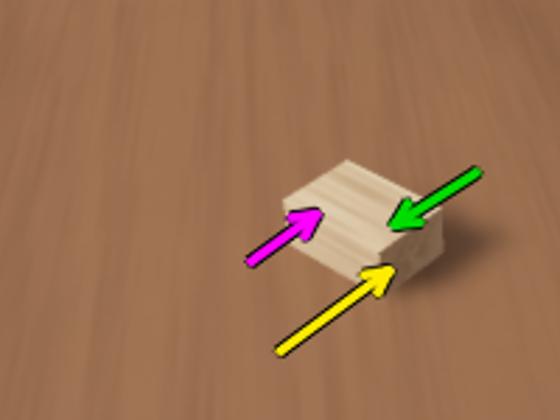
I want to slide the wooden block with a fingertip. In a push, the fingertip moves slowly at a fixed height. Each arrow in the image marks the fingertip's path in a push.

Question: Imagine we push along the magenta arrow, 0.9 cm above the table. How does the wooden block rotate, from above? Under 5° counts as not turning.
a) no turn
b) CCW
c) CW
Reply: c
